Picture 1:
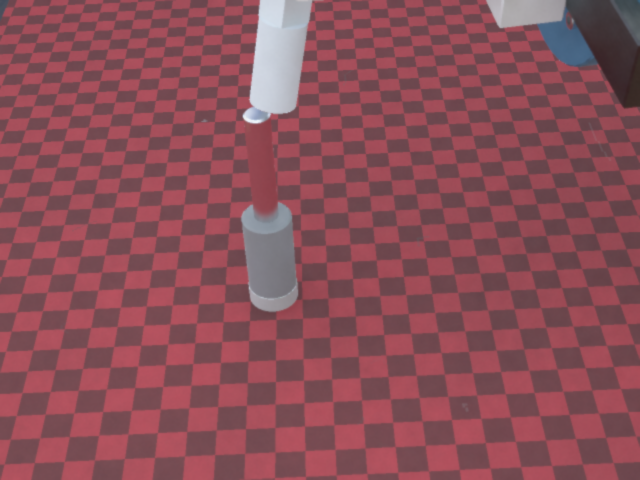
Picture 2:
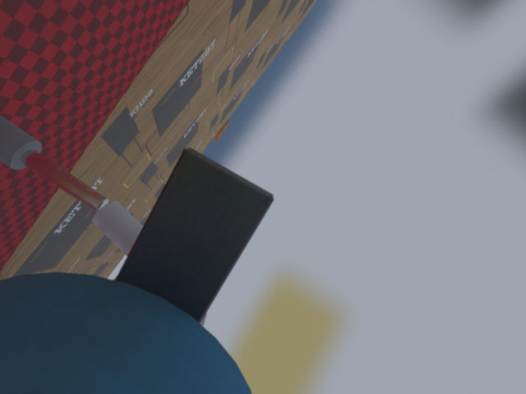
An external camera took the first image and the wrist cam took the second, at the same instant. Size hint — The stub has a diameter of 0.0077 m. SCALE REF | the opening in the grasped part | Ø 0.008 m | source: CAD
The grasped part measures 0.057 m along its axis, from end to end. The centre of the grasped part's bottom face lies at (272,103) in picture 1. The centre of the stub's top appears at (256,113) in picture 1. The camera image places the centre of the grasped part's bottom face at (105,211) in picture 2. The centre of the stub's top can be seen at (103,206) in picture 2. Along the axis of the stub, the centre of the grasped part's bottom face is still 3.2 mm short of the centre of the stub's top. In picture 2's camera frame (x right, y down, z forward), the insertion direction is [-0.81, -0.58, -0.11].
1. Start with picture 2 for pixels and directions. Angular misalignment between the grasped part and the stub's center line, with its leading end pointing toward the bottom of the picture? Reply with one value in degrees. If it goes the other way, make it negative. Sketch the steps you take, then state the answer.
Leading end at (105,211)
10 mm back along its center line: (121,227)
If it were straight, that would be at (124,224)
The difference has a component of 4.2 px toward the bottom of the picture
At about 2.43 px/mm, that's 4.2 / 2.43 = 1.7 mm
Its back end leans asin(1.7 / 10) = 10° that way, so its leading end points toward the top of the picture
=> -10
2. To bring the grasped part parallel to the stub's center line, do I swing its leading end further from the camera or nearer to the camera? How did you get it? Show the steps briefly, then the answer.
If it were straight, the grasped part would be seen about 77° from end-on
It's seen about 69° from end-on
Its back end leans 77 - 69 = 8° nearer to the camera, so its leading end points further from the camera
=> nearer
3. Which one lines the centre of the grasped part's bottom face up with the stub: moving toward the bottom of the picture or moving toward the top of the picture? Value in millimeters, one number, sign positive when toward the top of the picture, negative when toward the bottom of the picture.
1.5
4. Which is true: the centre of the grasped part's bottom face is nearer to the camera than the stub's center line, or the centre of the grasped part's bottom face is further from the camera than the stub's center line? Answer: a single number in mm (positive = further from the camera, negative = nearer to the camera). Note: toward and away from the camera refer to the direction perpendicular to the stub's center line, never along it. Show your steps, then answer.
Picture 2: leading end at (105,211), stub at (103,206)
Picture 1: leading end at (272,103), stub at (256,113)
Let g be the gap along the axis, d the offset away from picture 2's camera, and s the offset downward in picture 2
s ≈ 1.5 mm
In picture 2 it looks 2.0 mm out along the axis: 0.97 g + 0.25 d = 2.0
In picture 1 it looks 4.8 mm across the axis (right is positive): -0.92 d + 0.4 s = 4.8
Solving: g = 3.2 mm, d = -4.6 mm
=> -4.6
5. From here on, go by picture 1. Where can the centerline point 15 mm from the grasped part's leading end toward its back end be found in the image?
(279,53)
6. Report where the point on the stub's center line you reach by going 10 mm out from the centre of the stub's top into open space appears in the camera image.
(253,83)
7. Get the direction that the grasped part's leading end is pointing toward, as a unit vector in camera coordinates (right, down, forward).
[-0.15, 0.81, 0.57]
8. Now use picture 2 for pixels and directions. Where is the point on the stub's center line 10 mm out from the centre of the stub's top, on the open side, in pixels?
(122,218)
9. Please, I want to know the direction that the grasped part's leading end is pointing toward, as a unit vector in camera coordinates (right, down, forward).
[-0.73, -0.68, 0.07]
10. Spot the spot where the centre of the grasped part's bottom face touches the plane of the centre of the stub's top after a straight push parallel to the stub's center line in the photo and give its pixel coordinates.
(98,207)
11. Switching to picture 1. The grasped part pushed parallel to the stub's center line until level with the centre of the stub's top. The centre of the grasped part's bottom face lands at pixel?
(273,112)
